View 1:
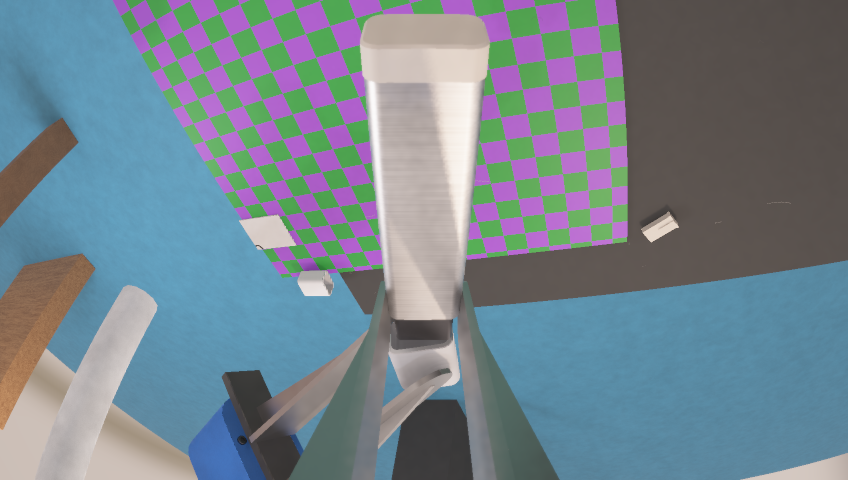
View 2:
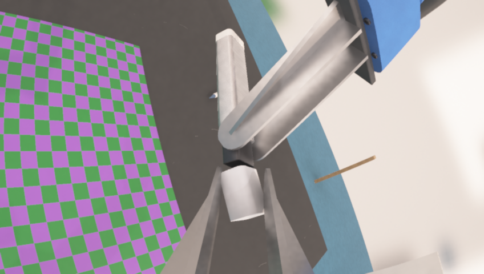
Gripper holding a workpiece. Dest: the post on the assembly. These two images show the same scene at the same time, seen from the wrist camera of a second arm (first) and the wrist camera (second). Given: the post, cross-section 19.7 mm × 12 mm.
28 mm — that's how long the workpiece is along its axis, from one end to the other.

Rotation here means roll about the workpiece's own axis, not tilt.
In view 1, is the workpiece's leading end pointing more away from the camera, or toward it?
toward
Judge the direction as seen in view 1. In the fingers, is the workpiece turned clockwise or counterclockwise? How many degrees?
clockwise, 26.0°
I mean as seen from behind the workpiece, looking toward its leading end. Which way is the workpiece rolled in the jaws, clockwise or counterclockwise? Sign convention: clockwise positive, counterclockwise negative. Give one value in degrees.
-26.0
